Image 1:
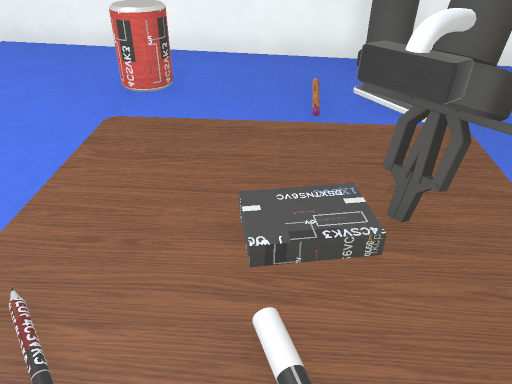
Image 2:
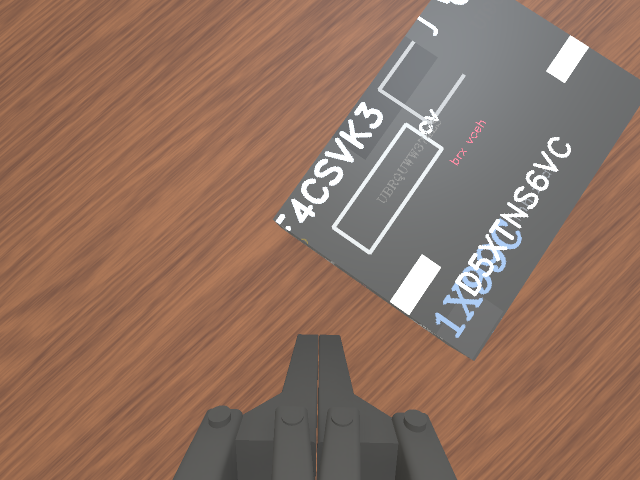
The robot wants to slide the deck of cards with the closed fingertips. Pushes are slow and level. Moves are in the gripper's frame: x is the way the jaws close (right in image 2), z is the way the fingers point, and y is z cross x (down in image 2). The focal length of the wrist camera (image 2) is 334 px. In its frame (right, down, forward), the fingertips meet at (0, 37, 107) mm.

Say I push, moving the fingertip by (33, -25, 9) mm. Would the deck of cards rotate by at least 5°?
Yes

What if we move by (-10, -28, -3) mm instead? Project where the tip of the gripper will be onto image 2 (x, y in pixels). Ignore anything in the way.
(287, 275)
